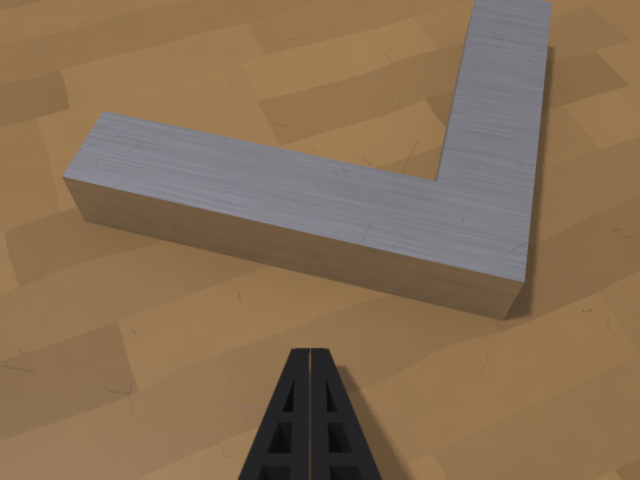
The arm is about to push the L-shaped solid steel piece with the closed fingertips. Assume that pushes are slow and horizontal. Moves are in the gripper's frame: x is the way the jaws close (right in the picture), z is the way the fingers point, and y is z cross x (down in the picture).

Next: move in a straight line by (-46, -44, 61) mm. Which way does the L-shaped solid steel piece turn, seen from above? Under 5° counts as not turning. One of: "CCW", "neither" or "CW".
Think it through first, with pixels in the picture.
The push goes from (310, 358) to (154, 120).
In the picture, it goes mostly up.
The center of mass is at (383, 165).
The push's line passes left of the center of mass.
Pushing up, left of the center of mass, turns it clockwise.
Answer: CW
